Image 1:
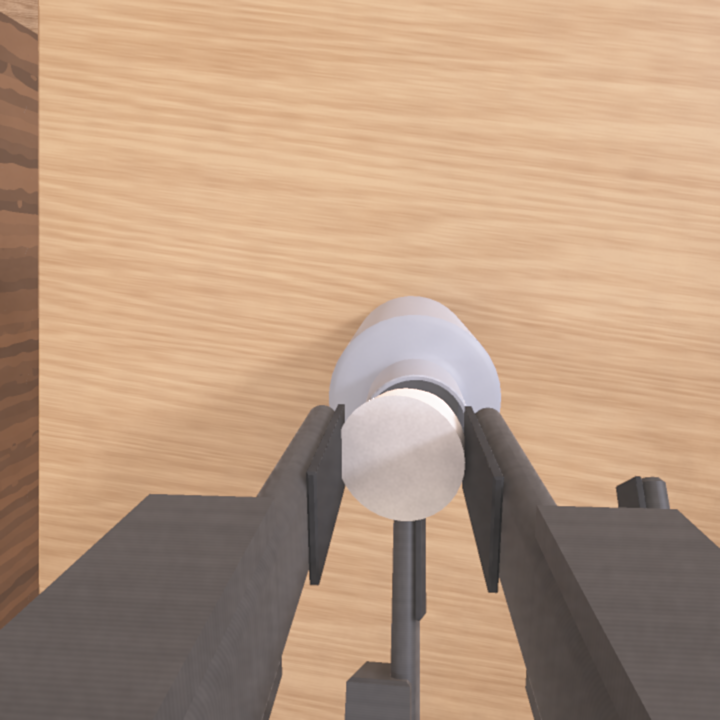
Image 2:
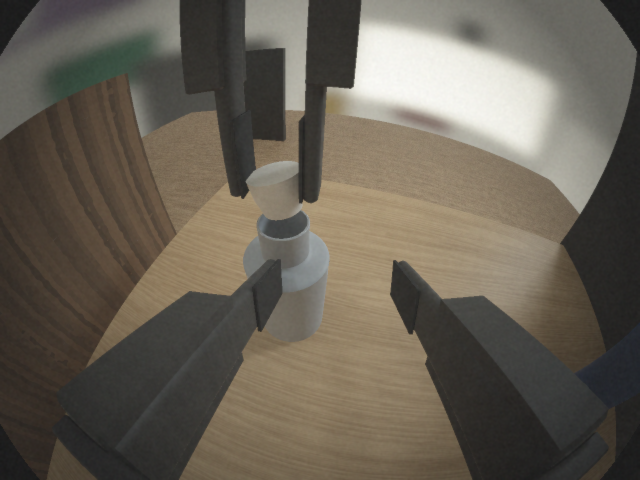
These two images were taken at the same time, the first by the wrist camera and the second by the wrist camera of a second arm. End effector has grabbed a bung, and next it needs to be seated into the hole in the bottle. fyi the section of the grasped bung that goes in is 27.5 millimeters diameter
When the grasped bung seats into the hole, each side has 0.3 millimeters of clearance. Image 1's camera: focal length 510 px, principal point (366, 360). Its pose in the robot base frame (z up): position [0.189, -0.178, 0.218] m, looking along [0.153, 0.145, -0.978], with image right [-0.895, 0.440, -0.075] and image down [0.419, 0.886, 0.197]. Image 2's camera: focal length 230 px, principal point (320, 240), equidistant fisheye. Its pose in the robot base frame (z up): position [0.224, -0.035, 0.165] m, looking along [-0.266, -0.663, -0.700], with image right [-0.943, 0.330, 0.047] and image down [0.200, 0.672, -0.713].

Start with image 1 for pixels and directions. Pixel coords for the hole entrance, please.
(415, 428)

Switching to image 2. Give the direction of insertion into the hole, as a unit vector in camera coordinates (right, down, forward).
[-0.05, 0.71, 0.70]

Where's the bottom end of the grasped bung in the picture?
(283, 208)

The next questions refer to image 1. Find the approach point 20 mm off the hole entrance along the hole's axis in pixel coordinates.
(417, 455)

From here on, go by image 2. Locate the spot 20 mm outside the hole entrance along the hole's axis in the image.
(280, 191)

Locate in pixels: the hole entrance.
(282, 221)

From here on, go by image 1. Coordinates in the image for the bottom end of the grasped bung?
(416, 431)

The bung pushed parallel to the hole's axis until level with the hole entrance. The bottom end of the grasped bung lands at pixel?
(415, 421)

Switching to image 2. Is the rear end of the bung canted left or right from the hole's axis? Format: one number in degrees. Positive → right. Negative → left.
-10

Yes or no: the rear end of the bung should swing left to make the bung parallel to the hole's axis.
no

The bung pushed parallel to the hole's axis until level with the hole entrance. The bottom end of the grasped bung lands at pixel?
(283, 219)

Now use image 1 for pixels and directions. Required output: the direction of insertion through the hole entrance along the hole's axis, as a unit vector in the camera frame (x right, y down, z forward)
[0.07, -0.20, 0.98]

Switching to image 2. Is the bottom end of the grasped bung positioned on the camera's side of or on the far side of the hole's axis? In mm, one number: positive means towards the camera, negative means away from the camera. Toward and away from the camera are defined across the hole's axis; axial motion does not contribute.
-2

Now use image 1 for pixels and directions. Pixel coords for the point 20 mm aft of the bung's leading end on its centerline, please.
(400, 455)

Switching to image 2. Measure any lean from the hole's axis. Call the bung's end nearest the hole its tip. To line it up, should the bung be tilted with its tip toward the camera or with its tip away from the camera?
Tilt it 5° with its tip away from the camera.

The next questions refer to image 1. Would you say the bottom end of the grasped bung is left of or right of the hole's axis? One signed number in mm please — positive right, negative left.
0

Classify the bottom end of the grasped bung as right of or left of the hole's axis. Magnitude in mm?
0 mm
